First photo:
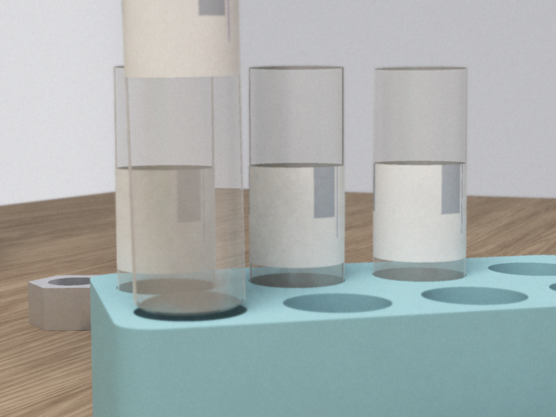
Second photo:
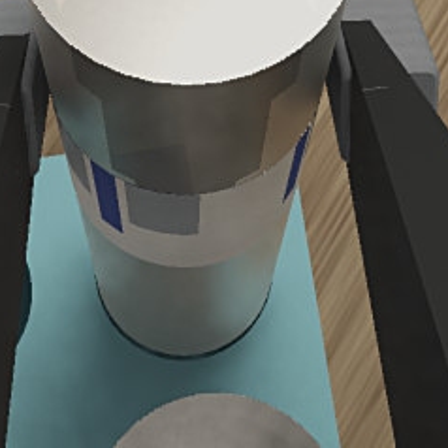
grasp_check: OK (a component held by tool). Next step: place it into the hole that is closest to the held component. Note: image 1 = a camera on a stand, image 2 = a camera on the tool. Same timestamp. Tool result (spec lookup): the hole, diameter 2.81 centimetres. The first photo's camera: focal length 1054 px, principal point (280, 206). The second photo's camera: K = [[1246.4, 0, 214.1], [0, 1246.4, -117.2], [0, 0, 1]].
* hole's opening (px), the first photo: (190, 310)
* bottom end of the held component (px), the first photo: (190, 303)
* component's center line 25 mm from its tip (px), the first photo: (186, 202)
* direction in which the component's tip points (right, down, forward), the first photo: [0.02, 0.99, 0.15]
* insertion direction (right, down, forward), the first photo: [0.00, 1.00, 0.09]
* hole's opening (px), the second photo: (184, 266)
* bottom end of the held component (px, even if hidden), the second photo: (184, 264)
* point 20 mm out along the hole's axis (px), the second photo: (181, 240)
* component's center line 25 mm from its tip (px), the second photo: (185, 220)
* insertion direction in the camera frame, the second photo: [0.00, 0.46, 0.89]
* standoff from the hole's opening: 1.9 mm
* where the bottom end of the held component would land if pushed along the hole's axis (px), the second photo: (184, 266)
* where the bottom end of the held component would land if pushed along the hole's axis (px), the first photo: (190, 310)

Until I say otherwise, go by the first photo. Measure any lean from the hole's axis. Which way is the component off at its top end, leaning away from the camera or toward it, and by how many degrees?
Toward the camera, 3°

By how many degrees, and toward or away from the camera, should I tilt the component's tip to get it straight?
3 degrees, toward the camera.

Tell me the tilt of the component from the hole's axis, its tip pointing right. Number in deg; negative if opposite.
1
